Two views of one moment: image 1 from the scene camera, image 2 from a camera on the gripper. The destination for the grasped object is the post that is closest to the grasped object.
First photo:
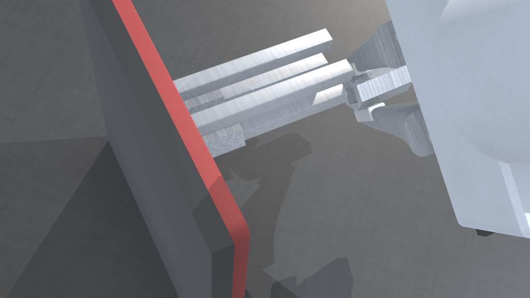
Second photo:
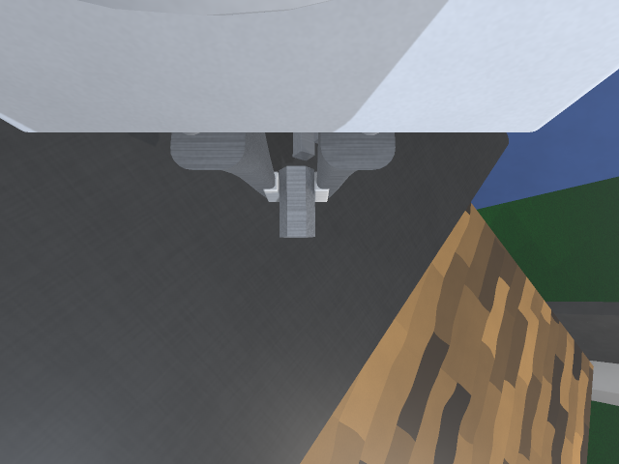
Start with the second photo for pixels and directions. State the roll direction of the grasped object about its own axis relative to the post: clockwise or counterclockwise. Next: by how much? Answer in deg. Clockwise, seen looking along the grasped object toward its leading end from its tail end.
34.2 deg counterclockwise

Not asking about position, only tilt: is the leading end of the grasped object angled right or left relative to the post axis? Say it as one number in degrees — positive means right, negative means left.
-1.1

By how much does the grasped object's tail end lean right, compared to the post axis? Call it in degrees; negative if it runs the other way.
1.1

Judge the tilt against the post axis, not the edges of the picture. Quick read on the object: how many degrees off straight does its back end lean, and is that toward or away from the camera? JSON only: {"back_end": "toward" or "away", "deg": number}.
{"back_end": "away", "deg": 8.2}

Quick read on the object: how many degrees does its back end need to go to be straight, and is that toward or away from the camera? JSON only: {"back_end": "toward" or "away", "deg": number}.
{"back_end": "toward", "deg": 8.2}

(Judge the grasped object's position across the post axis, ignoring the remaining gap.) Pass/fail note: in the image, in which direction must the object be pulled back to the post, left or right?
Right

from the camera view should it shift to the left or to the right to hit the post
to the right

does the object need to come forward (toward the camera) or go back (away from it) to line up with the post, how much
forward, 3.3 mm

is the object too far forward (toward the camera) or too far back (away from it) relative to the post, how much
too far back, 3.3 mm
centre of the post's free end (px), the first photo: x=342, y=91
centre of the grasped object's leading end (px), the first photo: x=351, y=95
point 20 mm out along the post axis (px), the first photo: x=386, y=75
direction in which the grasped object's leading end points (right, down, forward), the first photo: [-0.84, 0.35, -0.41]
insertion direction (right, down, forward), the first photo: [-0.90, 0.35, -0.27]
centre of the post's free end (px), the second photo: x=303, y=156
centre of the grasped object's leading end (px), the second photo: x=296, y=169
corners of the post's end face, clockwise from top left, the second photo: x=292, y=157, x=301, y=150, x=315, y=155, x=306, y=160
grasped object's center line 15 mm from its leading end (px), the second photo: x=297, y=207
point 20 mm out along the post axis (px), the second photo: x=303, y=206
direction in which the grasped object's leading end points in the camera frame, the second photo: [-0.01, -1.00, 0.04]
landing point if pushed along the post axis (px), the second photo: x=296, y=159
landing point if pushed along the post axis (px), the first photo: x=342, y=99

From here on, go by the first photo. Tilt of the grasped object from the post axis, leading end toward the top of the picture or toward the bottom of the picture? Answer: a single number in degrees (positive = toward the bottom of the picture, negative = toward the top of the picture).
1.4
